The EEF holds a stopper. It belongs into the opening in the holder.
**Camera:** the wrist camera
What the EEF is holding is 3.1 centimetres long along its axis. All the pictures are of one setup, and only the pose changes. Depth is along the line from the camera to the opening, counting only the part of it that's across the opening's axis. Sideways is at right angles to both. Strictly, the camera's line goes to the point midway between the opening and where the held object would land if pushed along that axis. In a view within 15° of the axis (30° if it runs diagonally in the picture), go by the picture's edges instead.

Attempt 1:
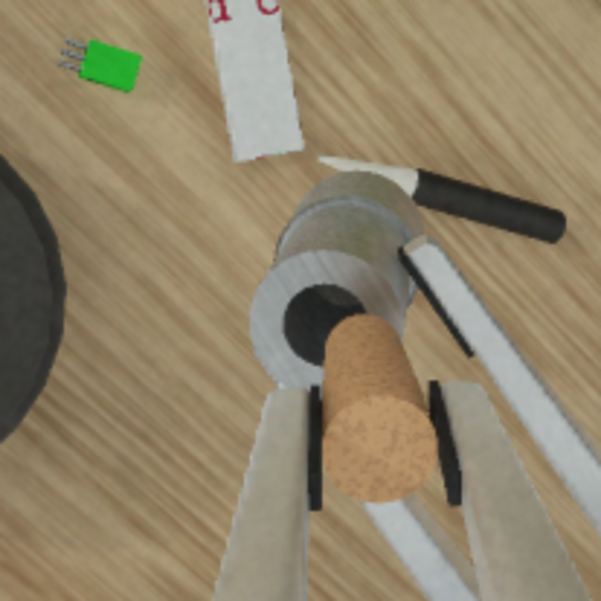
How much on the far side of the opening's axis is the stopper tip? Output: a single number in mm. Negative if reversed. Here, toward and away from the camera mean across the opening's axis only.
-2
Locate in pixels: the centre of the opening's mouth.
[325, 325]
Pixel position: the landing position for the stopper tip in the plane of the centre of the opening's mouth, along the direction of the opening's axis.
[369, 326]

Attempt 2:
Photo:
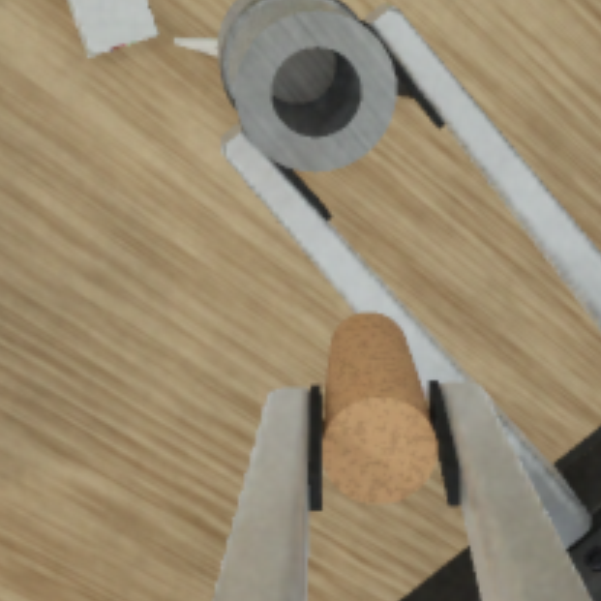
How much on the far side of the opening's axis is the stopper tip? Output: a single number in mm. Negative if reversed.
33
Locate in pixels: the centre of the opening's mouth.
[316, 92]
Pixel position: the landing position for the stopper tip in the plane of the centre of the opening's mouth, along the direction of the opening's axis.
[356, 318]

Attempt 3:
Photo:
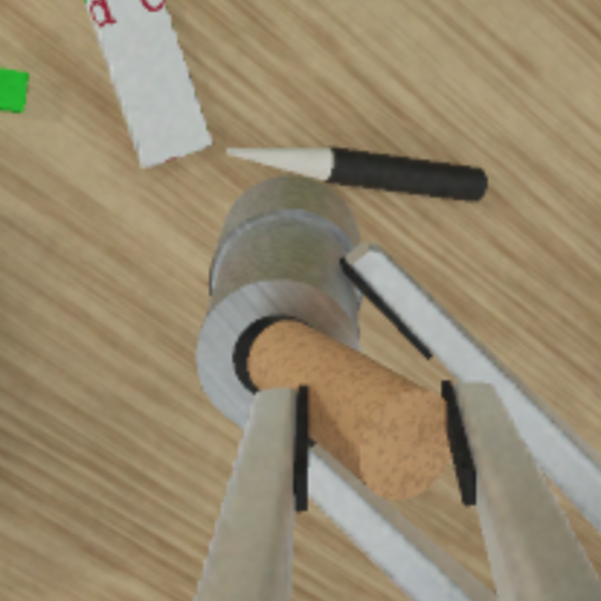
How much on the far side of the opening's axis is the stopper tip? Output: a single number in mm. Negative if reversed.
-1
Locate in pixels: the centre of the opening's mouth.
[279, 358]
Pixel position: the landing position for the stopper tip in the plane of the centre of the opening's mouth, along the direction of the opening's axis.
[284, 349]

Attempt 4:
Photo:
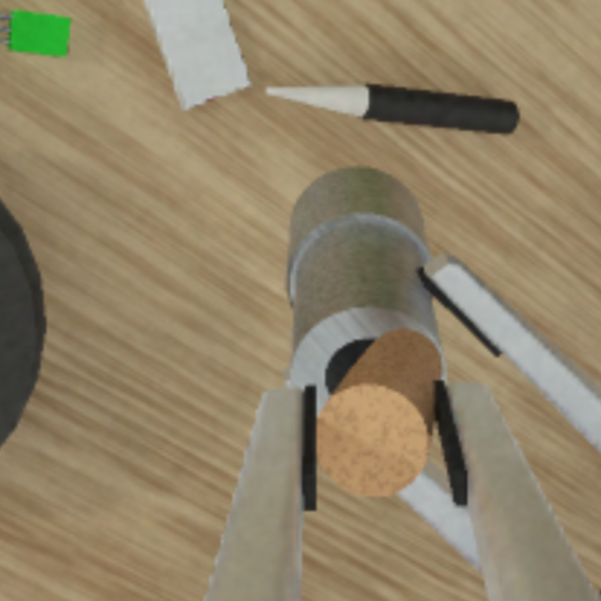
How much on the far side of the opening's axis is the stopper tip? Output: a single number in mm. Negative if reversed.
-6
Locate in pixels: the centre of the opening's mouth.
[368, 377]
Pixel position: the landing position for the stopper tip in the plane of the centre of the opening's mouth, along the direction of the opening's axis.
[399, 337]

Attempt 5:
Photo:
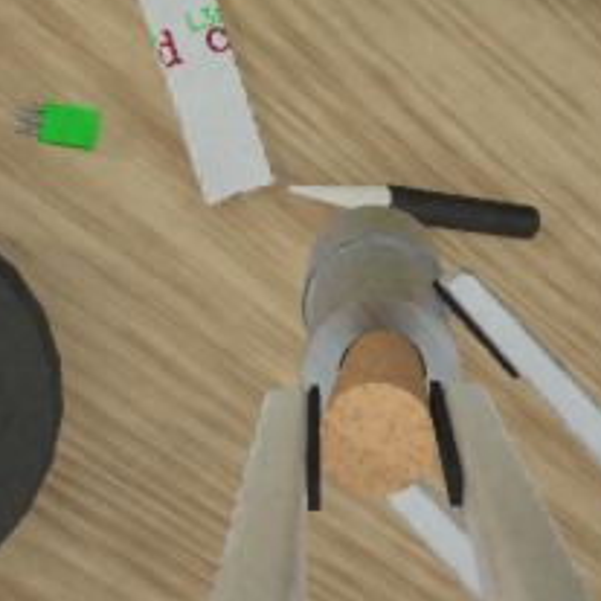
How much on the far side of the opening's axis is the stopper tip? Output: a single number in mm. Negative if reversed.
-4
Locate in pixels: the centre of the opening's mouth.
[382, 373]
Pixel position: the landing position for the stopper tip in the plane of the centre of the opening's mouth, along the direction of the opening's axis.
[380, 349]

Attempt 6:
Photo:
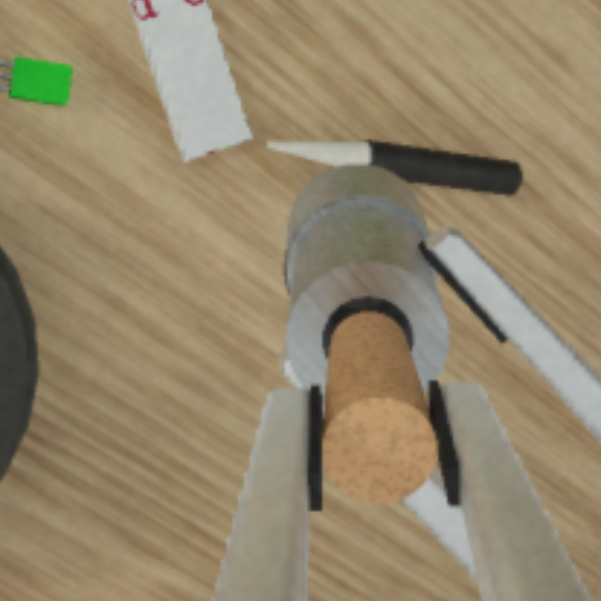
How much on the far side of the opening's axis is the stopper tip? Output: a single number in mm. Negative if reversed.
0
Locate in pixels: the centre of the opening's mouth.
[367, 340]
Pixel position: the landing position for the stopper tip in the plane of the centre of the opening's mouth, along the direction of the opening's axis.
[367, 340]

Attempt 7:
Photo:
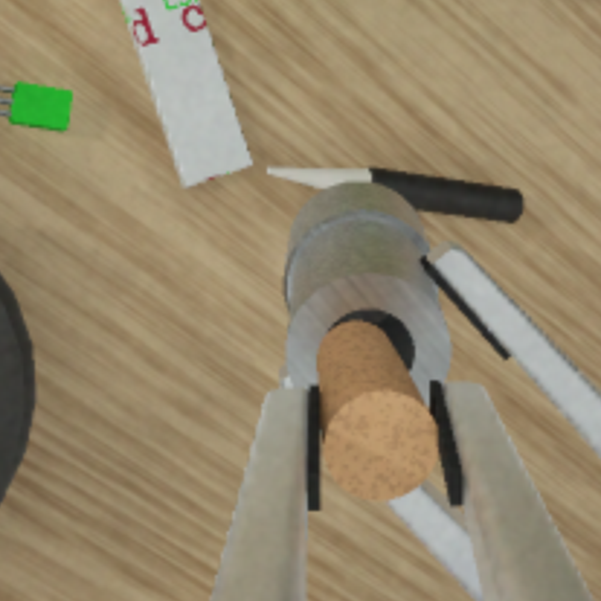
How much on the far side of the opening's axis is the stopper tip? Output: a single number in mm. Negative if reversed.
0
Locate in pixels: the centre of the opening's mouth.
[368, 353]
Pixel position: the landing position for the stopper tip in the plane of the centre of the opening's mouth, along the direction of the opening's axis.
[355, 357]

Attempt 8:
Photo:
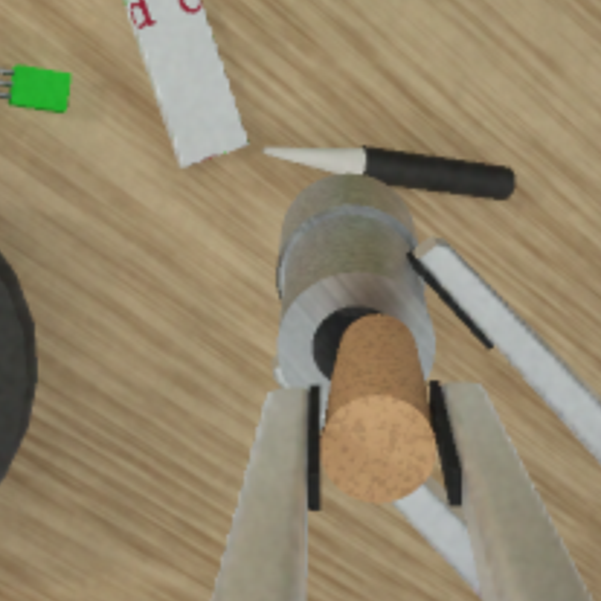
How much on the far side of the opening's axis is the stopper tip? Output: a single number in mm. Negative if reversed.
-2
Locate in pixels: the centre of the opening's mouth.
[356, 347]
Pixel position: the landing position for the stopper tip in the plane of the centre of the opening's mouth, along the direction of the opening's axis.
[375, 331]
